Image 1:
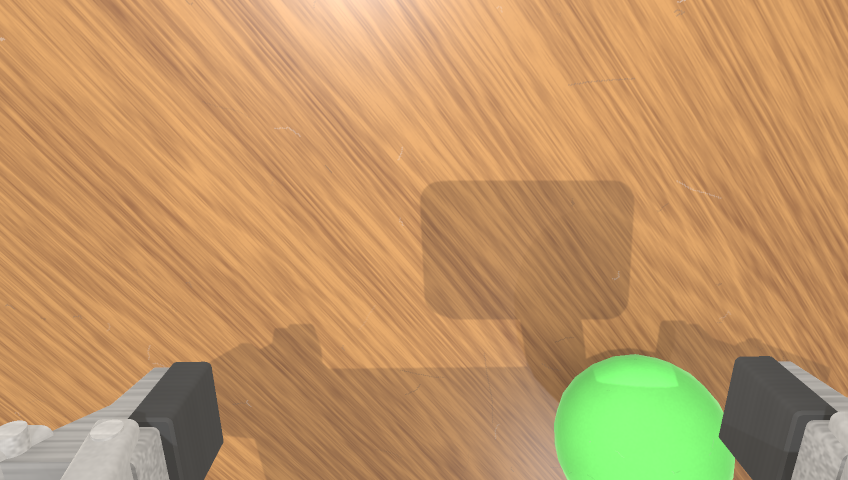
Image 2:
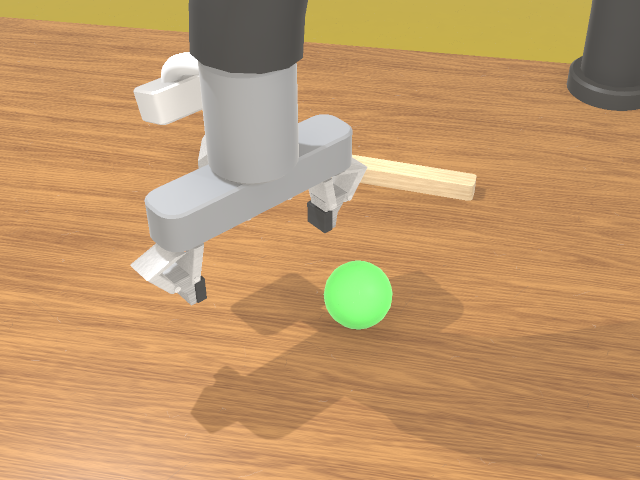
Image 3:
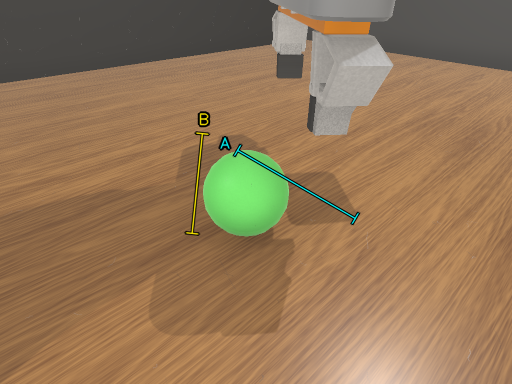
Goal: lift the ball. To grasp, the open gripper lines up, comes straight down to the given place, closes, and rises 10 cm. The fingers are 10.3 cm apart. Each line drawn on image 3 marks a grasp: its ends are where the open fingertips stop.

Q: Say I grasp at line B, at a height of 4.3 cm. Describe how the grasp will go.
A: It slips out as the fingers close.
